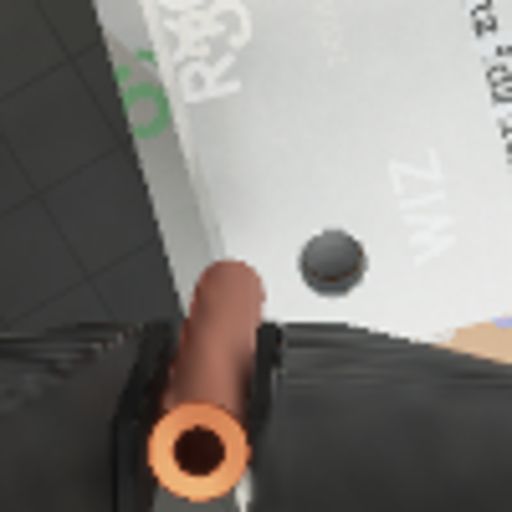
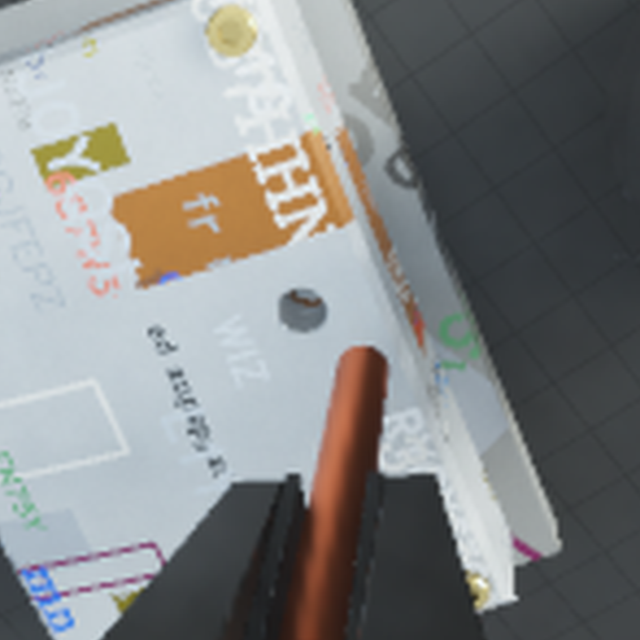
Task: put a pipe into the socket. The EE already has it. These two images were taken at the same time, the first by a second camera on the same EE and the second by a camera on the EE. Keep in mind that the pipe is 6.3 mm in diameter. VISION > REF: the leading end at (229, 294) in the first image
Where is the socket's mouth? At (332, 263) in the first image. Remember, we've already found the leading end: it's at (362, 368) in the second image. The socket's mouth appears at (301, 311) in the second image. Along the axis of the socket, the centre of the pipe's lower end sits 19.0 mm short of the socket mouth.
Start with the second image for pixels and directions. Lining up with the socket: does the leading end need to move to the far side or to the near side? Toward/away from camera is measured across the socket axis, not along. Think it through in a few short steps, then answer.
Leading end at (362, 368), socket at (301, 311)
Gap along the axis ≈ 19.0 mm
Pushed straight in, it lands at (372, 307)
Its miss has a component of 18.4 px to the near side
Scale that way ≈ 6.84 px/mm
Offset = 18.4 / 6.84 = 2.7 mm
So: far side

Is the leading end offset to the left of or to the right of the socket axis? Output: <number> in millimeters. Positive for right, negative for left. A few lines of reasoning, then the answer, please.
Leading end at (362, 368), socket at (301, 311)
Gap along the axis ≈ 19.0 mm
Pushed straight in, it lands at (372, 307)
Its miss has a component of 68.3 px right
Scale that way ≈ 7.6 px/mm
Offset = 68.3 / 7.6 = 9.0 mm
So: +9.0
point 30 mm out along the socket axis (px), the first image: (338, 316)
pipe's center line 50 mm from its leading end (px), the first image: (205, 418)
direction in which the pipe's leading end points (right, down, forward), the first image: [0.00, -0.19, 0.98]
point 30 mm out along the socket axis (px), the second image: (271, 413)
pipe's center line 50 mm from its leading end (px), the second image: (322, 613)
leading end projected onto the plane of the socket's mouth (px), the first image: (236, 262)
